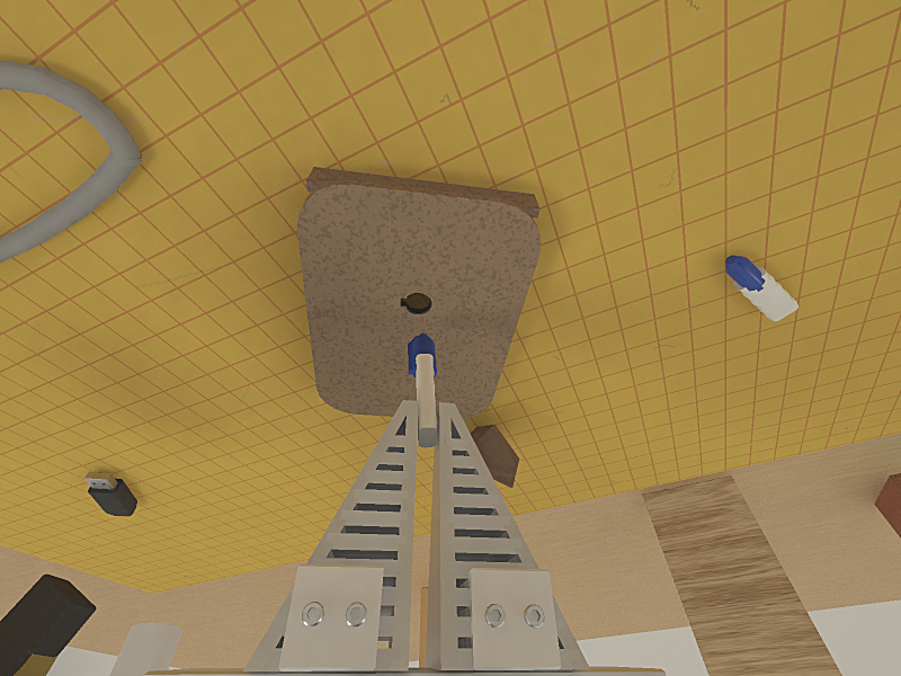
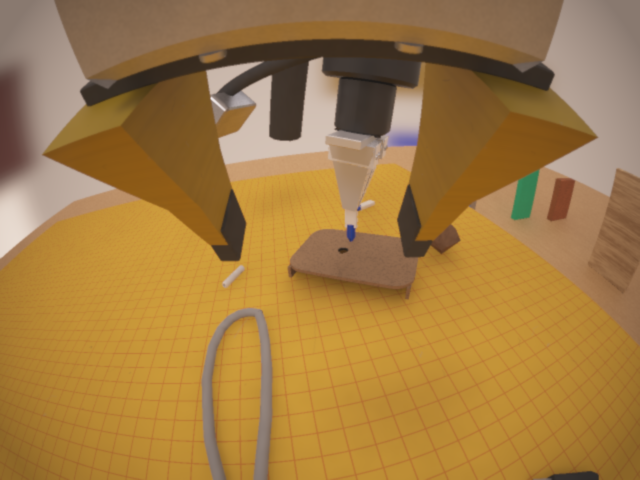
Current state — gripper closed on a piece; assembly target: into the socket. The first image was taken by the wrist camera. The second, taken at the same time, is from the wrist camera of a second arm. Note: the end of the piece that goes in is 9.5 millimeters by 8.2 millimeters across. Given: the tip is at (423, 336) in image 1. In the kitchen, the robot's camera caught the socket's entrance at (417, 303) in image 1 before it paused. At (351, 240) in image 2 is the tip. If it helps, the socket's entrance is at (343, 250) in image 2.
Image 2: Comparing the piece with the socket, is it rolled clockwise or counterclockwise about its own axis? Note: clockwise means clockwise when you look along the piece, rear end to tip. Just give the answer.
Counterclockwise
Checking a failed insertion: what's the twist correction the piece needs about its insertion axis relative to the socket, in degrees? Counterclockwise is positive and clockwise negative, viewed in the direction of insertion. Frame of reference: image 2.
-5°
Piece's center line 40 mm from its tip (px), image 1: (427, 431)
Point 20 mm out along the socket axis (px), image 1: (416, 342)
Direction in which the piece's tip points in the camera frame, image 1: [-0.08, -0.69, 0.72]
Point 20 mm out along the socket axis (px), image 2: (342, 230)
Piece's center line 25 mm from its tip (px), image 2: (351, 214)
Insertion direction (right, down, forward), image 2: [0.07, 0.87, 0.48]
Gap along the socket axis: 10 mm
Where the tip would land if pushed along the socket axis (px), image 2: (351, 249)
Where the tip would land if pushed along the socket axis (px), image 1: (423, 319)
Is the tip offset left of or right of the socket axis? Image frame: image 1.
Right
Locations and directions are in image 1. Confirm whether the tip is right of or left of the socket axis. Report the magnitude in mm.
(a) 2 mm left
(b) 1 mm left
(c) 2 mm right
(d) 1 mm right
c
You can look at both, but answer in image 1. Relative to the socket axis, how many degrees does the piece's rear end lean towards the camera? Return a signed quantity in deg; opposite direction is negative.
0
